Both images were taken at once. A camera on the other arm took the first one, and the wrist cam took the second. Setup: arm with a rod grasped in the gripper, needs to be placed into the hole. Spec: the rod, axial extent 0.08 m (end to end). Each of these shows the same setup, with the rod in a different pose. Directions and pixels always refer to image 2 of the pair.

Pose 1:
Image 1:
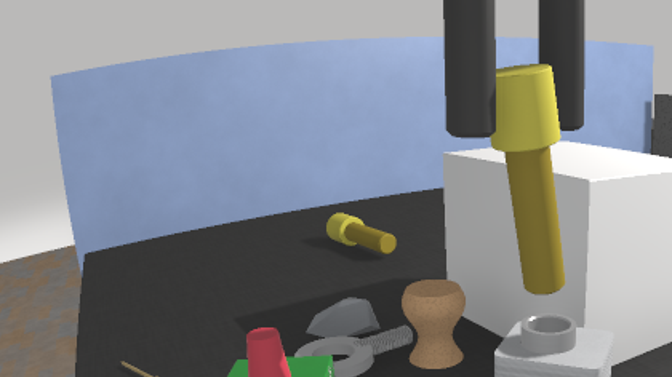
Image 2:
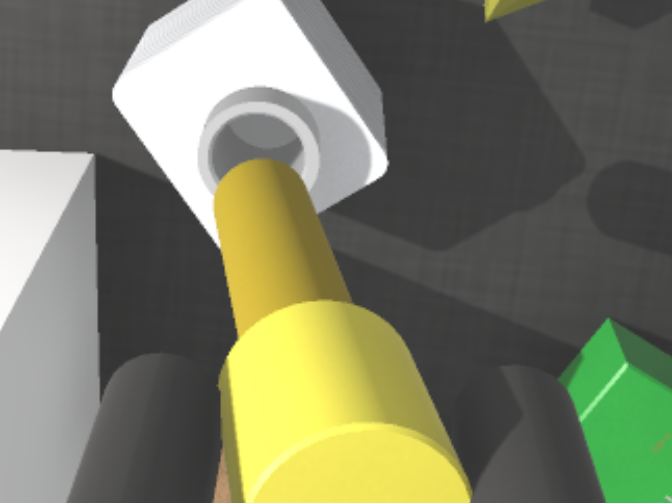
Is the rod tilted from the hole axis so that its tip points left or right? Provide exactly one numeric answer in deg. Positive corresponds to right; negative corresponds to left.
-10

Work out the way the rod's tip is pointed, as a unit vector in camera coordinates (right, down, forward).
[-0.11, -0.25, 0.96]

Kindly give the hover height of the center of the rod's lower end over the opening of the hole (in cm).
1.51

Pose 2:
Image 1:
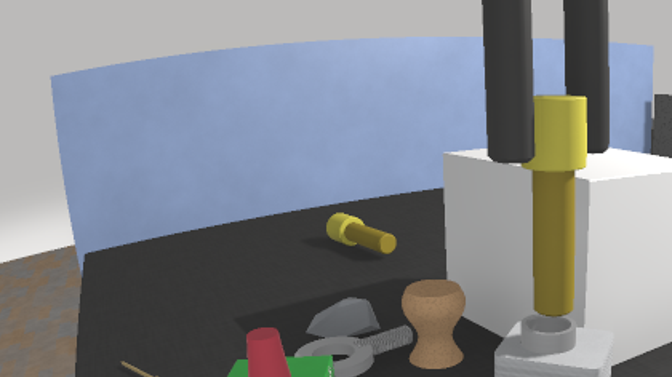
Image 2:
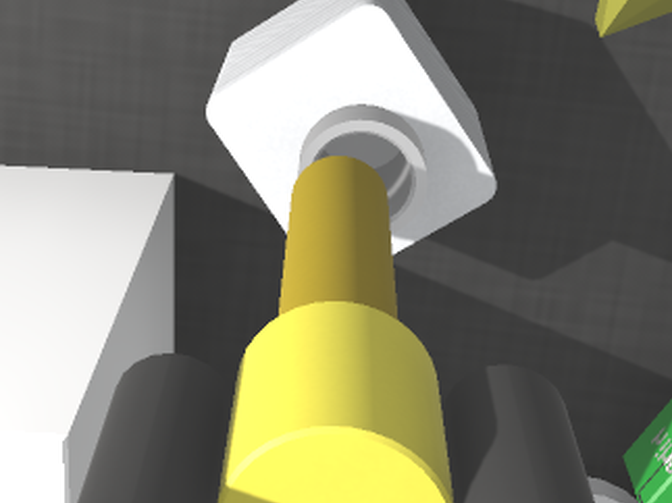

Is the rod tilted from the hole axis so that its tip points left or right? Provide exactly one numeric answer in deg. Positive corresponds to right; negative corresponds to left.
-1

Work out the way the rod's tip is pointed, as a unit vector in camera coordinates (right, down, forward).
[0.07, -0.26, 0.96]

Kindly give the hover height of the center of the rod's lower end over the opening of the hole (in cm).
0.42
